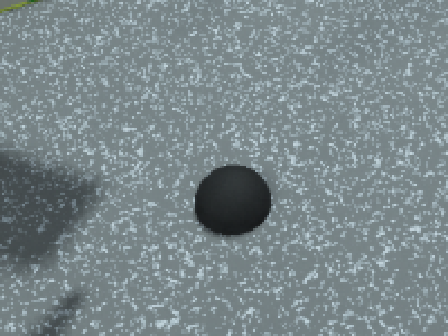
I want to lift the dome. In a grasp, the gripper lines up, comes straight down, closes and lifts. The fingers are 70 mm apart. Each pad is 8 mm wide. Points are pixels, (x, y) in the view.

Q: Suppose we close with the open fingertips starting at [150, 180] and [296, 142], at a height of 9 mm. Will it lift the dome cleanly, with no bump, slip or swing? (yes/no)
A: no
